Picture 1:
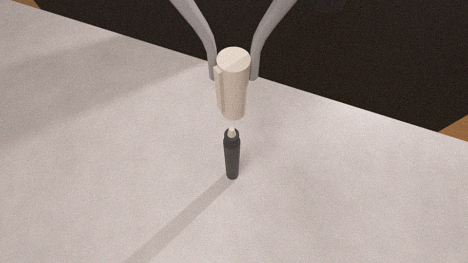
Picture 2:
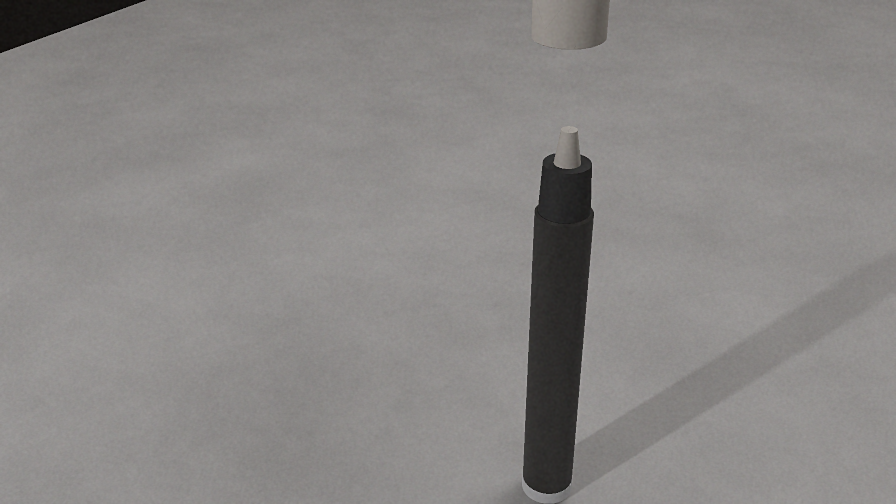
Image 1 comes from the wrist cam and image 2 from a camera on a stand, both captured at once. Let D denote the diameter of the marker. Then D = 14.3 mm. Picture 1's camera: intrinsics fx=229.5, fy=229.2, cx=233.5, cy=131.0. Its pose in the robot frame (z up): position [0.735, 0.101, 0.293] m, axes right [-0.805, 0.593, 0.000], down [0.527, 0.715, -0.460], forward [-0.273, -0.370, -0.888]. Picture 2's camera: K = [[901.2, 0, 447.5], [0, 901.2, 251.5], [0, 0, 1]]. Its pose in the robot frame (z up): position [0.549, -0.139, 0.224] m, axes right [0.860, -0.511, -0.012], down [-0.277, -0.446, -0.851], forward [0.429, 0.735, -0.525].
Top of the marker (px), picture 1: [231, 128]
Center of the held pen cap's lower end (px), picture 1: [233, 109]
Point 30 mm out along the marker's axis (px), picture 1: [231, 108]
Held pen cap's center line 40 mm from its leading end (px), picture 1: [233, 71]
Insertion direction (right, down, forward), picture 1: [0.00, 0.46, 0.89]
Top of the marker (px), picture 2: [569, 129]
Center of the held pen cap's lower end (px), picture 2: [568, 37]
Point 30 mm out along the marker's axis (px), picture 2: [576, 14]
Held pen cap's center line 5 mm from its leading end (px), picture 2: [569, 17]
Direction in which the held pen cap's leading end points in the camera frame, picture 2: [0.01, 0.85, 0.52]
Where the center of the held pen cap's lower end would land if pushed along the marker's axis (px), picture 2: [563, 132]
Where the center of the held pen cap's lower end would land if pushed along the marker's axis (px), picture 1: [233, 126]
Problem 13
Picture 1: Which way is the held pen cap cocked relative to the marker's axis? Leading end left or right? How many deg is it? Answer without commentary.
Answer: 0°
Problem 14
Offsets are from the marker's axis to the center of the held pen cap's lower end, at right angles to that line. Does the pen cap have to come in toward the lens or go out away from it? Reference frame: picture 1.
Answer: in
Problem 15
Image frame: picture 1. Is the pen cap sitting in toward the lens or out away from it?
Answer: out
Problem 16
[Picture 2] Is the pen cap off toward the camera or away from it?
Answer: toward
